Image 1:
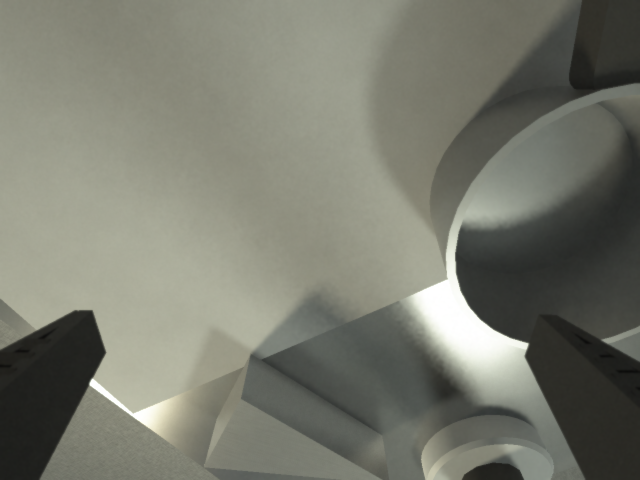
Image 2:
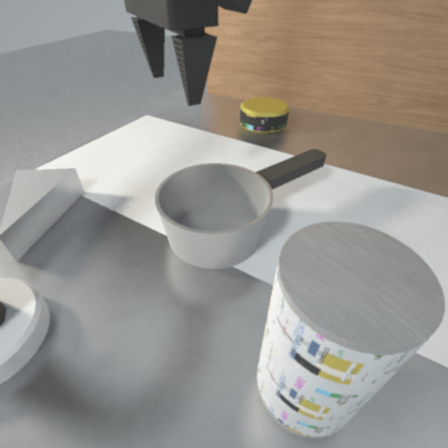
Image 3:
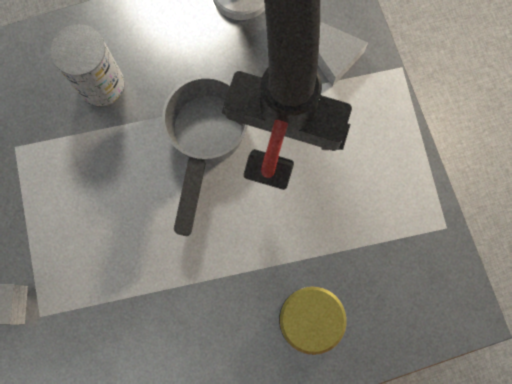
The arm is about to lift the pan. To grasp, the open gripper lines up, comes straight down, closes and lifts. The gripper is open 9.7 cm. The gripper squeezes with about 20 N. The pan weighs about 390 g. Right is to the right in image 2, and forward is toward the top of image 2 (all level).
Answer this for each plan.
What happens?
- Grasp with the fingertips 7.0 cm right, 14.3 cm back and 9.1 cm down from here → It's held firmly, and lifts cleanly.
